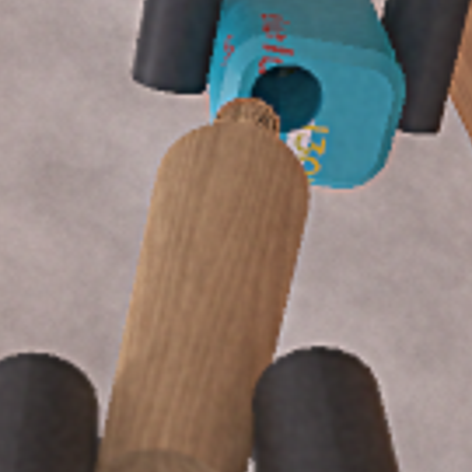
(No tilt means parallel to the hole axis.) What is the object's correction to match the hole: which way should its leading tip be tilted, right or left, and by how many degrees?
Left, 8.0 degrees
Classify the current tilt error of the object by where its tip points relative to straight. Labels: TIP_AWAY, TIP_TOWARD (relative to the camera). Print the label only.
TIP_AWAY
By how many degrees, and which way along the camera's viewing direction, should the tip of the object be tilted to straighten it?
1.9° toward the camera
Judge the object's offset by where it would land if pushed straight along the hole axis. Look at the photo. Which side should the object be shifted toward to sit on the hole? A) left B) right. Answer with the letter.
B
